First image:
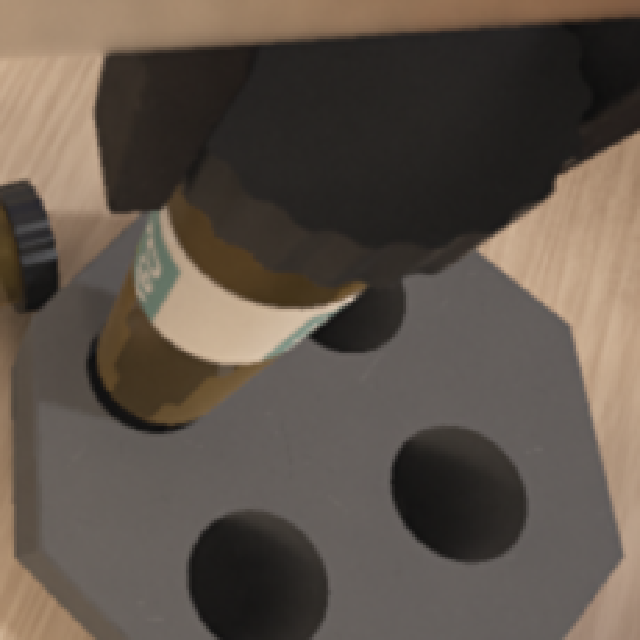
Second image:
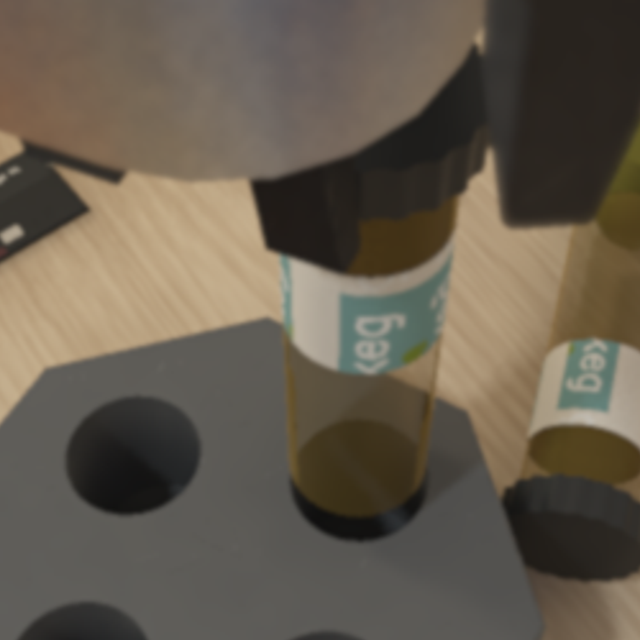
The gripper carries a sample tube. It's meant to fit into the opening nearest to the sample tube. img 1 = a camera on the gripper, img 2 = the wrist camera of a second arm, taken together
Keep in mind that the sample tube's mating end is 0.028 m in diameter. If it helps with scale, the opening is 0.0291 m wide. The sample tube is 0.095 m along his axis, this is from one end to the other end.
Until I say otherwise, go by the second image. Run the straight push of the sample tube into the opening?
No. Tilt the sample tube's upper end 3° to the left and 5° nearer to the camera, pivoting on its bottom. Then slide it straight in.
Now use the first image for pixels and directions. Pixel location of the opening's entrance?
(152, 368)
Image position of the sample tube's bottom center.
(164, 359)
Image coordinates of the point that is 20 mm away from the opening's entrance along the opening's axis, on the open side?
(181, 341)
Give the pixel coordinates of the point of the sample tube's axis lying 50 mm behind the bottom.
(234, 265)
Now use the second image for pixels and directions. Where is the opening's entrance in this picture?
(359, 478)
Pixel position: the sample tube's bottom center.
(357, 459)
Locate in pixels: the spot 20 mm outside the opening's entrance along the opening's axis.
(357, 431)
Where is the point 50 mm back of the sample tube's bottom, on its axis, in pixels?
(364, 297)
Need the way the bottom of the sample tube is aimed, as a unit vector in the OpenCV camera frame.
[-0.01, 0.55, 0.83]
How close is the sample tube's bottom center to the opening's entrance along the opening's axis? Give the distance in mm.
8.3 mm
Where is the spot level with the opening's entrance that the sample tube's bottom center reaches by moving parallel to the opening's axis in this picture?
(358, 478)
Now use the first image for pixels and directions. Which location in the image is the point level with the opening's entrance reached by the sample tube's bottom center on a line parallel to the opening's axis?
(153, 369)
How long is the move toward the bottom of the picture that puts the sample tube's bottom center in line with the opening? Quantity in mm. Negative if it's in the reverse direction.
-0.2
